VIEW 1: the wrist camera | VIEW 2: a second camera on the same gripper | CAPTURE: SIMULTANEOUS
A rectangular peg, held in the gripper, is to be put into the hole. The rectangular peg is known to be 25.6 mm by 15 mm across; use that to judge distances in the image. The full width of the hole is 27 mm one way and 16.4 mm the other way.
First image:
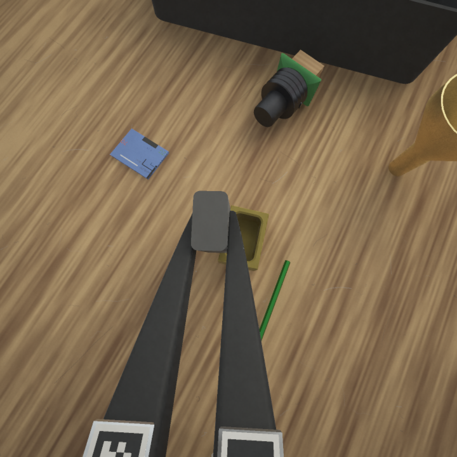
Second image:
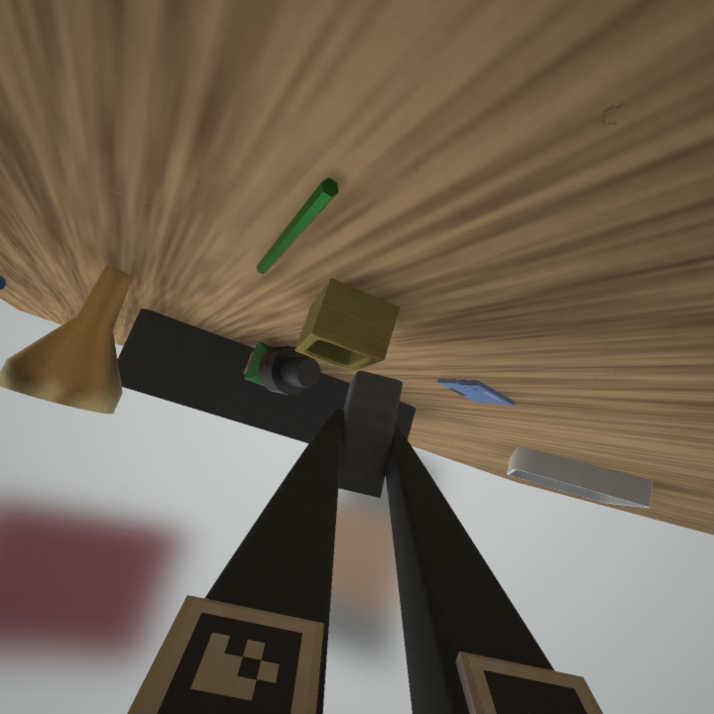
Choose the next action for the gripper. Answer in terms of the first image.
Swing the rectangular peg's rear end 4° right and 5° up in the image, pivoting on its leading end. Twist it 11° clockwise, as seen from its rear end. Move the rectangular peg 15.6 mm right and 2.8 mm down in the image. Then guide it straight in.
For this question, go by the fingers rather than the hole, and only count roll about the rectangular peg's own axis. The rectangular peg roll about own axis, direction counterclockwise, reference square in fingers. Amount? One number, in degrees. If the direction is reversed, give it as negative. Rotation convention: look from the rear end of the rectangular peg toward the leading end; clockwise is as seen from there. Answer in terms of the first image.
0
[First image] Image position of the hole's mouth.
x=244, y=236
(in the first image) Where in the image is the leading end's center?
x=217, y=229
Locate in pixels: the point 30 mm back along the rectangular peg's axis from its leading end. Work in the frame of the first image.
x=210, y=222
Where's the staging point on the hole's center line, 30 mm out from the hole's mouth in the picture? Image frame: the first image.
x=249, y=224
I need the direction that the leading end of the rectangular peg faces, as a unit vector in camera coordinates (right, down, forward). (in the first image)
[0.04, 0.12, 0.99]
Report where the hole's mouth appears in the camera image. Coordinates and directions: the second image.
x=334, y=355
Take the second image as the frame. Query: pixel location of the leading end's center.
x=374, y=384
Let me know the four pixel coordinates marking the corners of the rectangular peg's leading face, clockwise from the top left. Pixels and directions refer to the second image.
x=357, y=369, x=405, y=381, x=387, y=397, x=348, y=387
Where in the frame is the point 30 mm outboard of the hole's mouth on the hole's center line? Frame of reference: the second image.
x=306, y=443
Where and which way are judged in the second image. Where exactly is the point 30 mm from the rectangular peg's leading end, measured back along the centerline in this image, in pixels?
x=354, y=474
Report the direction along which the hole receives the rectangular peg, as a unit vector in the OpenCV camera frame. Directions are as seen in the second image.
[0.29, -0.93, 0.22]
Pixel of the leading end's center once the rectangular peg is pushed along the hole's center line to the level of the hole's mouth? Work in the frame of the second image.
x=378, y=371
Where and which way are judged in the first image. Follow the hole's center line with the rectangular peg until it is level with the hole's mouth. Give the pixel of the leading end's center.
x=217, y=231
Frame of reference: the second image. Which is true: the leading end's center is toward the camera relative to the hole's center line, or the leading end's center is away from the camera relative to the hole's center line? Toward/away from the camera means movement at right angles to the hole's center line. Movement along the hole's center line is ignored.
away
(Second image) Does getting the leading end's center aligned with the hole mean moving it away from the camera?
no
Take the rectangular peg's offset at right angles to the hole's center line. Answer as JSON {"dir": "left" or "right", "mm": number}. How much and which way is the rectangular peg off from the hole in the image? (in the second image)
{"dir": "right", "mm": 15.5}
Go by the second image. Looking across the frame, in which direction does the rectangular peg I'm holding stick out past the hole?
To the right.
